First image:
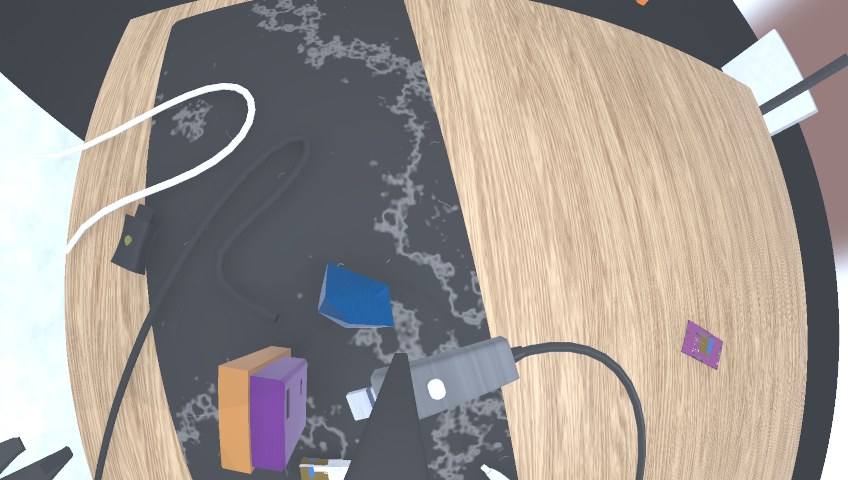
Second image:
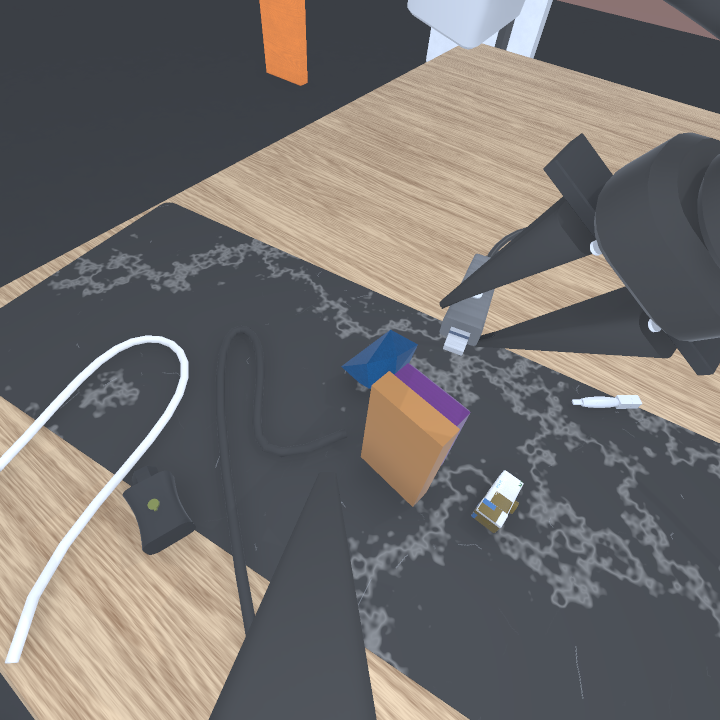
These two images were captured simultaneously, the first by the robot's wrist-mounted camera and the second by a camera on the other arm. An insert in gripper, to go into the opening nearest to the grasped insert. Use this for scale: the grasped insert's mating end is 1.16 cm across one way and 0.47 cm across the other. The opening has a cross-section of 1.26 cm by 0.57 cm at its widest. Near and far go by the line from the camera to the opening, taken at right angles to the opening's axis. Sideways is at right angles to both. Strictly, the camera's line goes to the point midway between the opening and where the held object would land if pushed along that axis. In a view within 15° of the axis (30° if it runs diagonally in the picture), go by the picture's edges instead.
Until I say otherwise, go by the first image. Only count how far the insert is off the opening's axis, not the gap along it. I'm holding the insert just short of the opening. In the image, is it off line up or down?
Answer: up

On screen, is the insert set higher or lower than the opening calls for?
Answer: higher

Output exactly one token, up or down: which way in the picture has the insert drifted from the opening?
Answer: up

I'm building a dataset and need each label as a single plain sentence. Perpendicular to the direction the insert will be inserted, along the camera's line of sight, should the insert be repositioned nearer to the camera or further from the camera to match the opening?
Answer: It should be repositioned further from the camera.

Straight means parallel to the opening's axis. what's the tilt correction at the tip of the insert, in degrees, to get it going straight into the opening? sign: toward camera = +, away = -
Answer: +16°

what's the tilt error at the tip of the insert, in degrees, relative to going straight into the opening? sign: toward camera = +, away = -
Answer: -16°

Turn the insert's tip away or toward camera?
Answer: toward

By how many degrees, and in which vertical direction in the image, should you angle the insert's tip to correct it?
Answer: 17° up

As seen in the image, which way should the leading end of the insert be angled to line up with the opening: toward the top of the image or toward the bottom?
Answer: top

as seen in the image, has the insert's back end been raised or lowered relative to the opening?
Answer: it's been raised.
